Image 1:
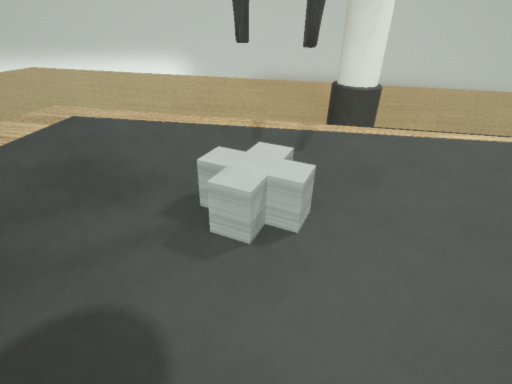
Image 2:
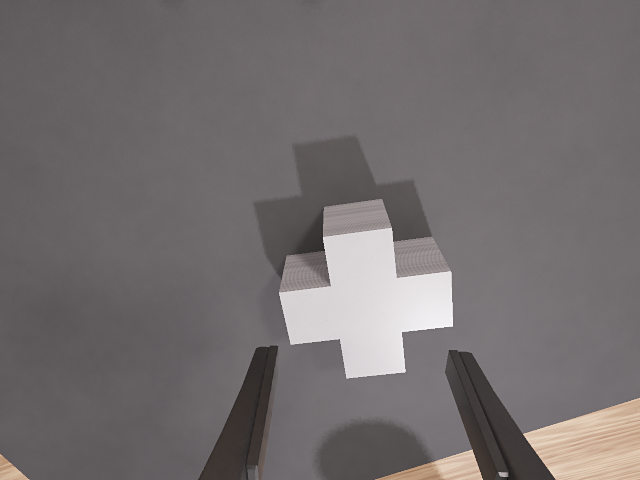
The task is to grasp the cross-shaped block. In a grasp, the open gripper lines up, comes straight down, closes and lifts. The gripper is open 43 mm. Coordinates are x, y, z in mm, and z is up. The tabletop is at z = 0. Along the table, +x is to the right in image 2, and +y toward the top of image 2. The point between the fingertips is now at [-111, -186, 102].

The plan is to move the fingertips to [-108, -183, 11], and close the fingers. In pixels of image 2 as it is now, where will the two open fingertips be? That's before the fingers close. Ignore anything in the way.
[306, 217] and [402, 219]

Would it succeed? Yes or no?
Yes

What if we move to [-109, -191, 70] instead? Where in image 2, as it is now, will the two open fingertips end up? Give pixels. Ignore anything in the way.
[296, 305] and [426, 308]

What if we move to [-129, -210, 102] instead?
[218, 423] and [371, 427]

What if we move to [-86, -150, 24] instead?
[361, 149] and [473, 151]

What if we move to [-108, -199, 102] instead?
[294, 393] and [454, 397]
